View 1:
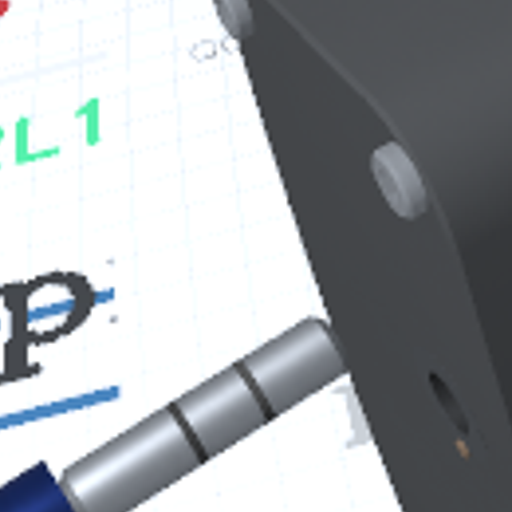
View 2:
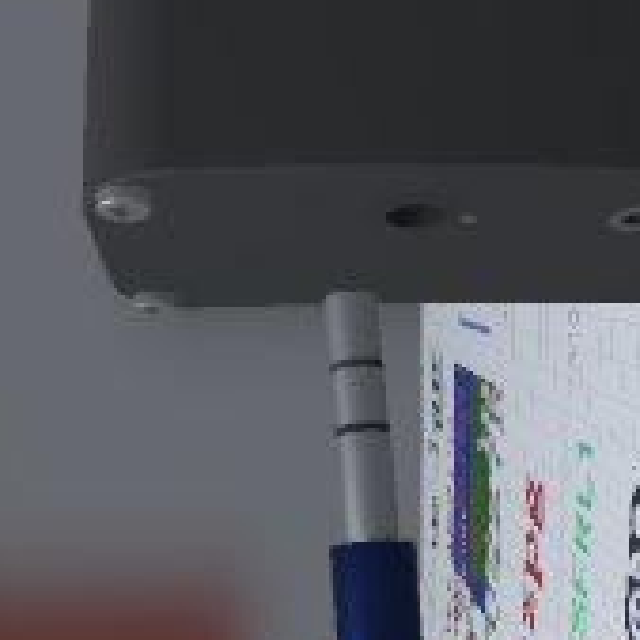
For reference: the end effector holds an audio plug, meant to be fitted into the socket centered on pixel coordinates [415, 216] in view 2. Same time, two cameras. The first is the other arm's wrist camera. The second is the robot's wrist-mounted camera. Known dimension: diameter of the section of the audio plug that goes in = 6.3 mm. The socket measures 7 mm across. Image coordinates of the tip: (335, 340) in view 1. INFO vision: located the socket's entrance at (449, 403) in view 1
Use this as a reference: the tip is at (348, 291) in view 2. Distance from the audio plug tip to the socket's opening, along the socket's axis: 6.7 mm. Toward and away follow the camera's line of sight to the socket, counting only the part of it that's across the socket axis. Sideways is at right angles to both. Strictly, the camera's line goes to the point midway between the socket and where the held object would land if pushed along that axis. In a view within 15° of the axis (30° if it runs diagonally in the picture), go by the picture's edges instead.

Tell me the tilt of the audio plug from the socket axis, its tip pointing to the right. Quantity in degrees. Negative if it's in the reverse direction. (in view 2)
-3

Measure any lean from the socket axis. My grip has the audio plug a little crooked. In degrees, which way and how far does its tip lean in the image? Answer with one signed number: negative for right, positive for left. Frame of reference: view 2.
3°

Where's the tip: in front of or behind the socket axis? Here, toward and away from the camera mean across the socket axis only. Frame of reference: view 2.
behind

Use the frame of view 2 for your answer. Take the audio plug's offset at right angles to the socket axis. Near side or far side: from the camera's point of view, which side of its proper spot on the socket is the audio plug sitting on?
Far side

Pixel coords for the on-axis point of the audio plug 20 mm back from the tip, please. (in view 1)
(160, 450)

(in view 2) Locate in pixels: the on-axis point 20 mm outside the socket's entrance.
(426, 385)

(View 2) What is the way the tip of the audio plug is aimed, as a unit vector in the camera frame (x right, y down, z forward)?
[-0.07, -0.99, 0.15]

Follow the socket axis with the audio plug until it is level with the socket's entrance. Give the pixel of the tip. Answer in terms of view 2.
(346, 239)

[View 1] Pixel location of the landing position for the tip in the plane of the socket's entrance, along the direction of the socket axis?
(393, 306)
